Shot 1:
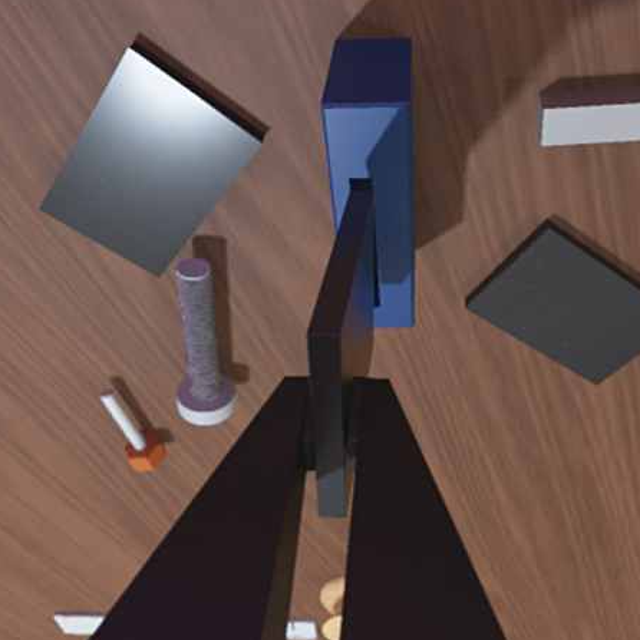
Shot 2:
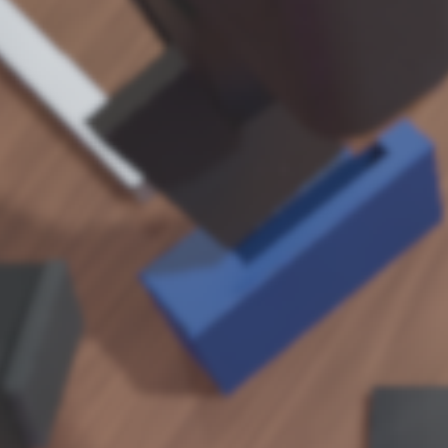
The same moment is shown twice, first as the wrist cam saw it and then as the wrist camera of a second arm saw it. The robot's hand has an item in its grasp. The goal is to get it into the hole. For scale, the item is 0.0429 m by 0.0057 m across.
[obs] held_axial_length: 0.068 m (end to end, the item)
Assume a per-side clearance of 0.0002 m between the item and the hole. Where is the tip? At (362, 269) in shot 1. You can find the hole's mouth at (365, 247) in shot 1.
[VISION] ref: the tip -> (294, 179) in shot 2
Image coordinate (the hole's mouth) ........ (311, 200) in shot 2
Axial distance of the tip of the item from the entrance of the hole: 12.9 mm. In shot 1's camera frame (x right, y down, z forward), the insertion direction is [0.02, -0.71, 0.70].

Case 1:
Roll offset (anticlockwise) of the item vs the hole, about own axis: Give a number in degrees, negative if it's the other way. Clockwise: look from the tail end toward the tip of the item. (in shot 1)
-2

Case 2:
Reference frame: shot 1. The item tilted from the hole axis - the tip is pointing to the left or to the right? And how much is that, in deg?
3° right

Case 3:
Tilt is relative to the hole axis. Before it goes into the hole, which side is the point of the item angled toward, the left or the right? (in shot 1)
It's angled toward the right.

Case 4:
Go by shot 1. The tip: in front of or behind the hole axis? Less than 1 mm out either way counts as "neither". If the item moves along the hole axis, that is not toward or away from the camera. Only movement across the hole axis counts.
in front

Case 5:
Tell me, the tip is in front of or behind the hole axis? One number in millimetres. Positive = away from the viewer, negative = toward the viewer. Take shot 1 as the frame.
-2.3

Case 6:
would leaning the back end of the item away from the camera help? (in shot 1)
yes

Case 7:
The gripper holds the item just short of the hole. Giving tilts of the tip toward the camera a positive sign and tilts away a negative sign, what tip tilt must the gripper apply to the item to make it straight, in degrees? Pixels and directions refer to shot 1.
+11°
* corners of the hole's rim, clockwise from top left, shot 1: (348, 178), (372, 177), (380, 307), (360, 307)
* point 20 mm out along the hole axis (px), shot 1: (361, 293)
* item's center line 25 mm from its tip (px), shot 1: (352, 317)
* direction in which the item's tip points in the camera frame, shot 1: [0.05, -0.56, 0.83]
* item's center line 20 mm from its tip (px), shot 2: (266, 147)
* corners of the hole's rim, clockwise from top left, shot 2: (229, 249), (374, 136), (391, 152), (245, 267)
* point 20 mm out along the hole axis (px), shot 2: (298, 158)
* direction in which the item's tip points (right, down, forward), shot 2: [0.15, 0.28, 0.95]
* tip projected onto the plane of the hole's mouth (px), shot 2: (303, 206)
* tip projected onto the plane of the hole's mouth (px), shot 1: (365, 240)

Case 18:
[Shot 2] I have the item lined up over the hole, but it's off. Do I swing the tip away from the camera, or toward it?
Toward the camera.
